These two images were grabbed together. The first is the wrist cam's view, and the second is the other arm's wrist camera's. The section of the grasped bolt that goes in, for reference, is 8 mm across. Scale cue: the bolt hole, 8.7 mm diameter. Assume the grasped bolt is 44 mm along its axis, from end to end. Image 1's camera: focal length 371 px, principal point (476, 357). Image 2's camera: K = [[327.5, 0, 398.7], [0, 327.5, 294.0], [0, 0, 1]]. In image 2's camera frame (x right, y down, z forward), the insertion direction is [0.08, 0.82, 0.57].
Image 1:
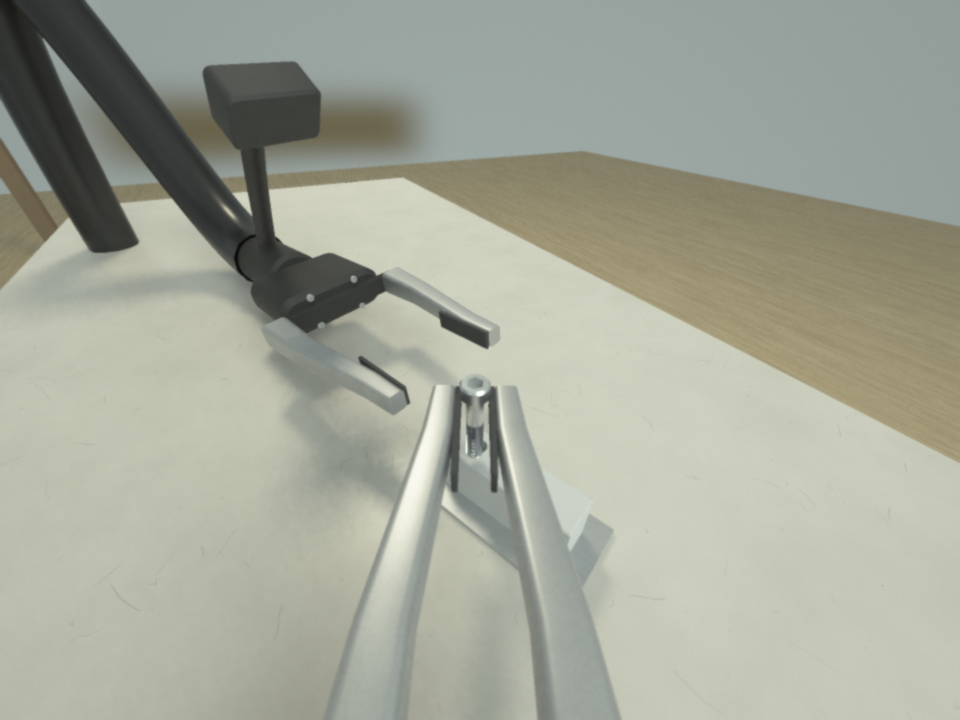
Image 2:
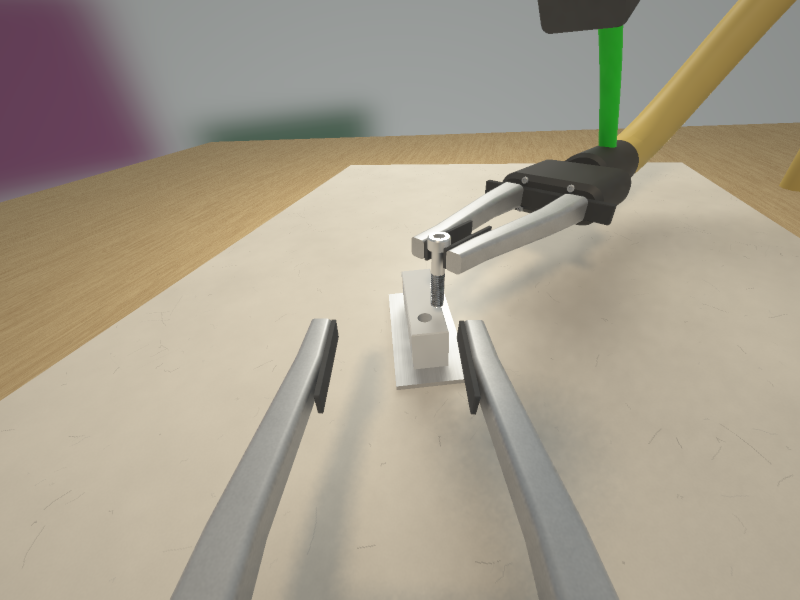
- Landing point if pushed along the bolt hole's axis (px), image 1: (474, 460)
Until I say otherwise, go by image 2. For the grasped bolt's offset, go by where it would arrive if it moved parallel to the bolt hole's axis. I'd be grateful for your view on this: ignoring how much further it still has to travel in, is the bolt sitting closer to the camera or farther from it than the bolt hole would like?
farther
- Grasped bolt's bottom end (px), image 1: (474, 451)
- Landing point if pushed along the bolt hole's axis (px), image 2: (437, 312)
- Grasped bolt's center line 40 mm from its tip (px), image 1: (475, 389)
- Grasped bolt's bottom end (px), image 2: (437, 304)
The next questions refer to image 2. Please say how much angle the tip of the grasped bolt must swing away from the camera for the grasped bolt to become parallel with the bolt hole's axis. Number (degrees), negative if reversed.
1
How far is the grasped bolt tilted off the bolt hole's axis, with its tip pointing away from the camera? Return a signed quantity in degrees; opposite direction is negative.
-1
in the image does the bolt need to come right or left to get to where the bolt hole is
left
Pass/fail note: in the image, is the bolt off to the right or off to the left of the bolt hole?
Off to the right
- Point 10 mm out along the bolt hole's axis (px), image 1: (479, 432)
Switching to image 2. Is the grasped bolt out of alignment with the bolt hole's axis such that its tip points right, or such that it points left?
Left
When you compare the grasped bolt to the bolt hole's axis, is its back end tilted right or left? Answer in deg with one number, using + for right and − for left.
2
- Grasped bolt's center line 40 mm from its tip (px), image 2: (438, 242)
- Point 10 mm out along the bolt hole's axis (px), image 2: (424, 304)
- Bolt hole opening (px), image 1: (478, 446)
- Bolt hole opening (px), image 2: (424, 317)
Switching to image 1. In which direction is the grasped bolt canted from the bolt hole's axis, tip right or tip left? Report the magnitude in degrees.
Right, 1 degree
